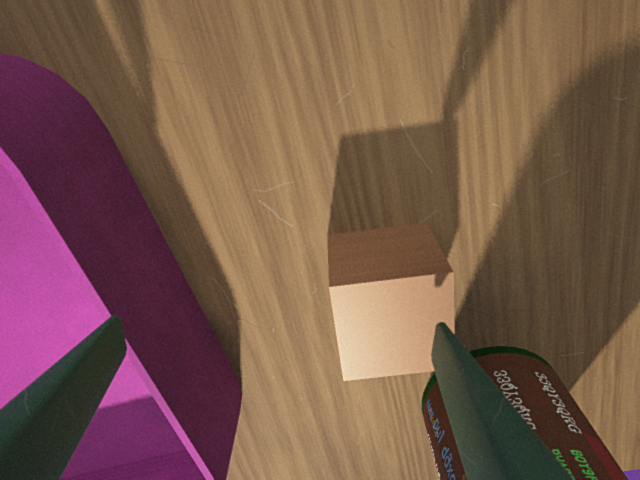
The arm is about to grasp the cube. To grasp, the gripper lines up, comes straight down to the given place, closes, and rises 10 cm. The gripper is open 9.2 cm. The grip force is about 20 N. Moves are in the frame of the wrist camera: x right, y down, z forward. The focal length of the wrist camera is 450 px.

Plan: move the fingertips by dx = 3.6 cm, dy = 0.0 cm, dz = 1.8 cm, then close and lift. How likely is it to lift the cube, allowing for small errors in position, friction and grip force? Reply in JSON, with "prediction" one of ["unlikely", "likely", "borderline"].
{"prediction": "borderline"}

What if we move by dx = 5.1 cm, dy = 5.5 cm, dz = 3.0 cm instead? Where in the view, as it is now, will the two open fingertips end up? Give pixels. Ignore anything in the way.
(301, 467) and (552, 471)

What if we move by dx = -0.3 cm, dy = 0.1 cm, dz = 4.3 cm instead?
(162, 312) and (397, 317)
